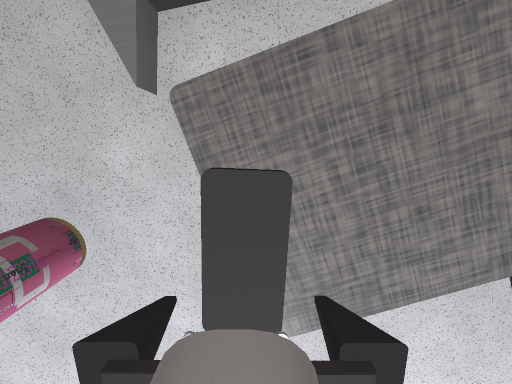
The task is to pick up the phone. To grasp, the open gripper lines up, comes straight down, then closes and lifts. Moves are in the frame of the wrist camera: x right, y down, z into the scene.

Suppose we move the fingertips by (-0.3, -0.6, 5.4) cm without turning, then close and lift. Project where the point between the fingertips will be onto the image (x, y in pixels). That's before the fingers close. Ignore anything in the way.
(244, 262)

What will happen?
The fingers miss it, and close on air.

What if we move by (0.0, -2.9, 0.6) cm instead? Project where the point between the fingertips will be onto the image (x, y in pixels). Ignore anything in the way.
(245, 247)

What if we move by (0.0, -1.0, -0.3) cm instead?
(245, 284)

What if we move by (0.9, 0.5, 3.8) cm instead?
(259, 282)

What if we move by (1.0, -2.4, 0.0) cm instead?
(262, 258)
